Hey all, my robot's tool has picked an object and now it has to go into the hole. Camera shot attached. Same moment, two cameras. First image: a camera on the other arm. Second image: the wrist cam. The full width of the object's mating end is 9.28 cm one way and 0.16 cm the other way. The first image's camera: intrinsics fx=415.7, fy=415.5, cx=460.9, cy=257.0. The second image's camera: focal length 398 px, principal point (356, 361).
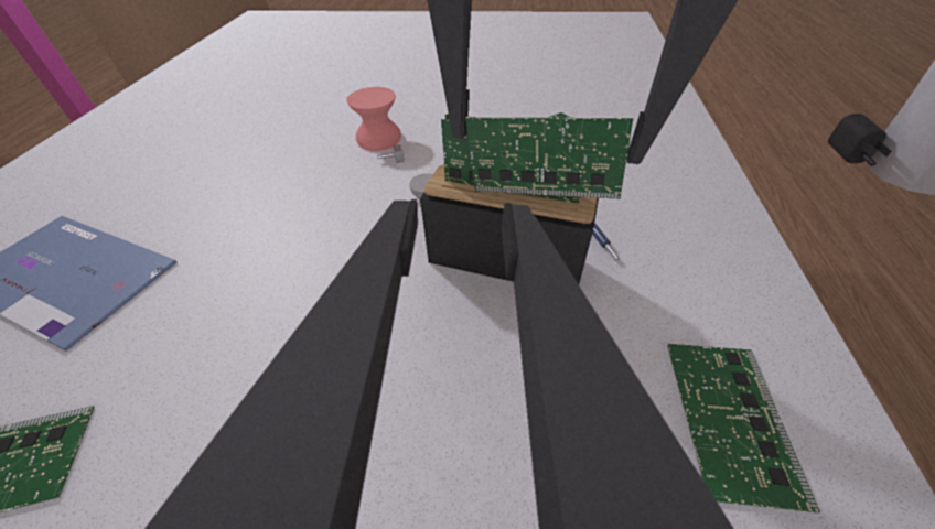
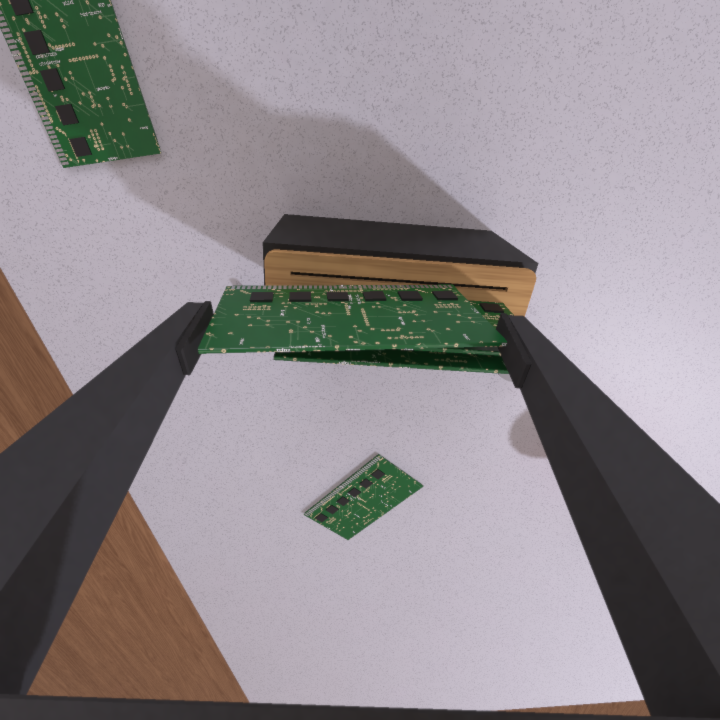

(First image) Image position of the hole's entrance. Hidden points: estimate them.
(507, 197)
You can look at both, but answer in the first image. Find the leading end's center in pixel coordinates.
(544, 194)
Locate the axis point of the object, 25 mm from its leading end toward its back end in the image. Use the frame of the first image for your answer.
(544, 160)
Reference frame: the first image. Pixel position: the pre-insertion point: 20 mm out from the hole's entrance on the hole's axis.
(508, 172)
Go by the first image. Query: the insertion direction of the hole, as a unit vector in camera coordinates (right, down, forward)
[0.03, 0.70, 0.72]
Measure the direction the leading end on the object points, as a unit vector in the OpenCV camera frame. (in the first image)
[0.13, 0.72, 0.69]
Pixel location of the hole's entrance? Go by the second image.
(400, 281)
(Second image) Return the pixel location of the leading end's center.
(343, 286)
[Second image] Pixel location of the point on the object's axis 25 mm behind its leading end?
(350, 311)
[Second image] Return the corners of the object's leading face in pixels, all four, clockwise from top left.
(232, 285), (447, 284), (446, 288), (233, 289)
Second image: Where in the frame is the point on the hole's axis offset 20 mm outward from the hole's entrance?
(406, 299)
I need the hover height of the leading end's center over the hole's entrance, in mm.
6 mm
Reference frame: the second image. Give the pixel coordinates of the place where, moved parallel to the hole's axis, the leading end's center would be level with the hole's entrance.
(343, 282)
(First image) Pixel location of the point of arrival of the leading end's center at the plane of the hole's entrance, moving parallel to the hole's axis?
(543, 201)
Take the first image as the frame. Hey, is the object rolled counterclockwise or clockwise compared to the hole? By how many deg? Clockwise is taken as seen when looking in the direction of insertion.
Counterclockwise, 2°
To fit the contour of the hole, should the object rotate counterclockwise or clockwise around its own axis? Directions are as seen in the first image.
Clockwise
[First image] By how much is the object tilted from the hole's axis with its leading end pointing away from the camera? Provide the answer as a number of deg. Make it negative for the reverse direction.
-1
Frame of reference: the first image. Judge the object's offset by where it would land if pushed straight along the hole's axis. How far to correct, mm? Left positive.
24 mm
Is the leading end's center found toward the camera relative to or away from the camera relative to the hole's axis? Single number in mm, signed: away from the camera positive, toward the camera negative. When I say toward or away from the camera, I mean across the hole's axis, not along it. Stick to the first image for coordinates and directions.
-2
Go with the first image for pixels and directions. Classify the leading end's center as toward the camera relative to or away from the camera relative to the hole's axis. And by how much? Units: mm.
Toward, 2 mm
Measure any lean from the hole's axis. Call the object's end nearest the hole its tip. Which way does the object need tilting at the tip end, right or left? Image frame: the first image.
Left
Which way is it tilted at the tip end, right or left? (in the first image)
right
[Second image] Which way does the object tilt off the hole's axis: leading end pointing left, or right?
Left
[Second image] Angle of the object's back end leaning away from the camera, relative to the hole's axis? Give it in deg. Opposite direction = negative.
2
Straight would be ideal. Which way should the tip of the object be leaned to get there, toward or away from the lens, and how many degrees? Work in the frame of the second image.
Away from the lens, 2°
